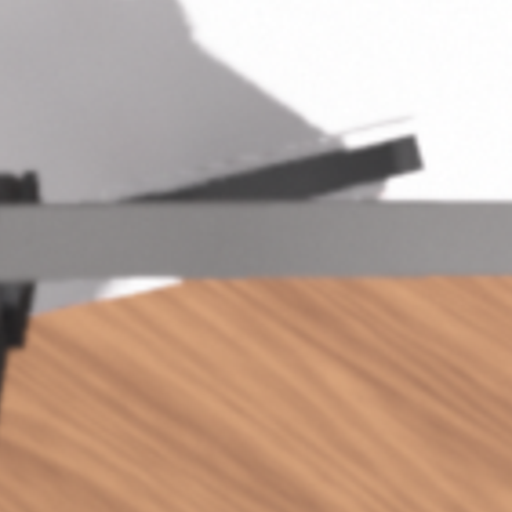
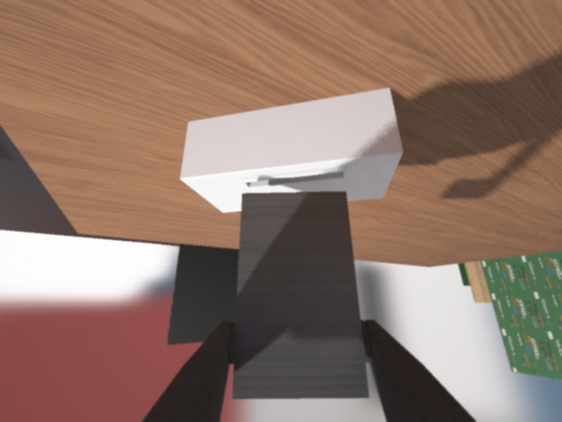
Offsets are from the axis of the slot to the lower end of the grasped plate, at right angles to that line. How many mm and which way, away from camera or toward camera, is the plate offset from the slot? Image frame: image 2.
5.6 mm toward the camera.
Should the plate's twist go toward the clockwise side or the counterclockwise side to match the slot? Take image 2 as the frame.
counterclockwise
